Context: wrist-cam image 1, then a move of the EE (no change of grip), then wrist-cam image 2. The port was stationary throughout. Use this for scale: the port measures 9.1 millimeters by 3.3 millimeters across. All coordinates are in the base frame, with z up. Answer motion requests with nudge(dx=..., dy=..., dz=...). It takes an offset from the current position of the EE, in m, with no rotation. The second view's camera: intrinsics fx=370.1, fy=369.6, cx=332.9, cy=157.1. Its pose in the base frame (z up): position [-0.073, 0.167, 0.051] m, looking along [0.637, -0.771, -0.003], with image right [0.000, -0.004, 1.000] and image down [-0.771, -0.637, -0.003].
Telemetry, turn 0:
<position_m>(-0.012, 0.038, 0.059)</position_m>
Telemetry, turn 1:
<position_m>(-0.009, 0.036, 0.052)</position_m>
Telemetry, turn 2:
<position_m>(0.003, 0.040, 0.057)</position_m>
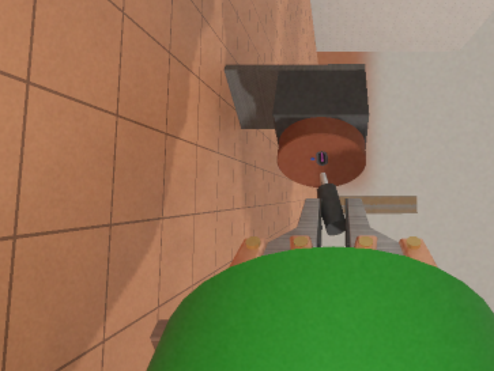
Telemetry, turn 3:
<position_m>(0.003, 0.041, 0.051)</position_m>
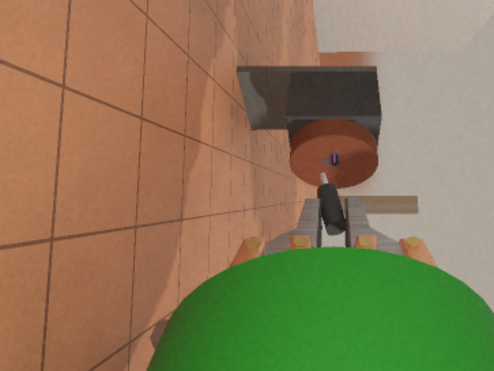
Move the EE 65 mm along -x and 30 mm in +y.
nudge(dx=-0.065, dy=0.030, dz=0.000)

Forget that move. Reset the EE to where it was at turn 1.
nudge(dx=-0.012, dy=-0.005, dz=0.001)
